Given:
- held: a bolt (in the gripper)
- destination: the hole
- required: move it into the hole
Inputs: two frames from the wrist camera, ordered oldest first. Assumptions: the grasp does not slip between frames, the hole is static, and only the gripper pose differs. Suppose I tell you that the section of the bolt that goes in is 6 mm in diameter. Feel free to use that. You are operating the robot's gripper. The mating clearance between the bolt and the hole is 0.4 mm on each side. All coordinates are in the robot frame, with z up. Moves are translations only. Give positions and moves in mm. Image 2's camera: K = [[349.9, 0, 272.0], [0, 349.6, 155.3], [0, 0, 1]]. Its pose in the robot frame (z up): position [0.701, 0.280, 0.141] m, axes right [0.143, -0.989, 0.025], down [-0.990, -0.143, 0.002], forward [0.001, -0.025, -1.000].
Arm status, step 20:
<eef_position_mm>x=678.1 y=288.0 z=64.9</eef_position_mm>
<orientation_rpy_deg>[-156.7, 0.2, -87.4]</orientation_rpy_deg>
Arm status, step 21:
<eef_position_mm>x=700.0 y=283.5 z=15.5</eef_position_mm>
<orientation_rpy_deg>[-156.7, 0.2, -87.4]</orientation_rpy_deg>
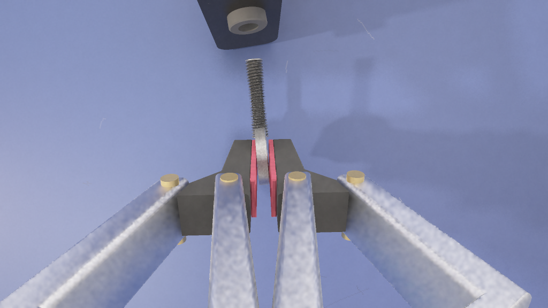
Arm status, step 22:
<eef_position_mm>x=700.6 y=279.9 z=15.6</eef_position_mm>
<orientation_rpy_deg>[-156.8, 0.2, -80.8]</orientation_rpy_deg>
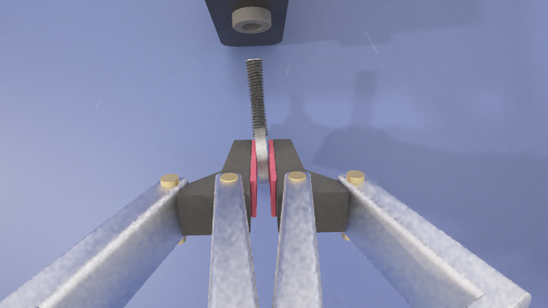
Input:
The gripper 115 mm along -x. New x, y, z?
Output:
x=585.6 y=279.9 z=15.6

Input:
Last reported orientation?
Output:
[-156.8, 0.2, -80.8]

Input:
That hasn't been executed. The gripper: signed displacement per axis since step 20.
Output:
x=22.5 y=-8.1 z=-49.3
